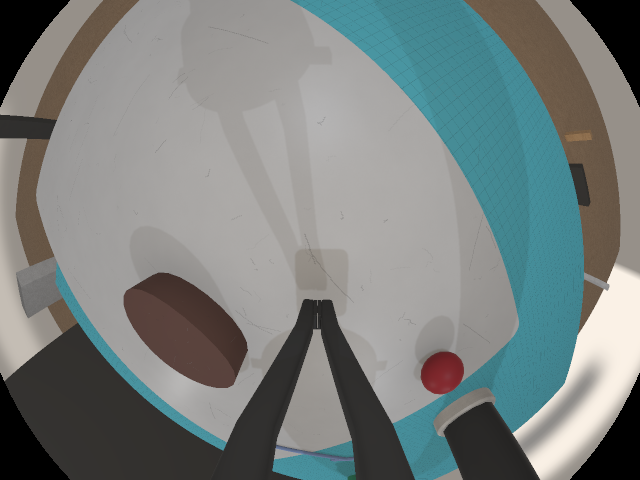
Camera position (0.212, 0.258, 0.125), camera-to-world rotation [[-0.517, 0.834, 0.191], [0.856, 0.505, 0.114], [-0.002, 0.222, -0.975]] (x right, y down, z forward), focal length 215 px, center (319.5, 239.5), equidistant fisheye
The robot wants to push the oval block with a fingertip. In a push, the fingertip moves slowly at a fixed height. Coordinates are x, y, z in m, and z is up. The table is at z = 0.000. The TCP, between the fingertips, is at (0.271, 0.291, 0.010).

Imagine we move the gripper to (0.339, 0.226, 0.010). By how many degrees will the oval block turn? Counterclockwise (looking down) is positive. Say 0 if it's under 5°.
0

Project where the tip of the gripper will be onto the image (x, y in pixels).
(194, 326)

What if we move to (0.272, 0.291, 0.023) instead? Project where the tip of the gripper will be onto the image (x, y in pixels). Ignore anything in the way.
(316, 319)

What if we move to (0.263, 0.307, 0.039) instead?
(351, 336)
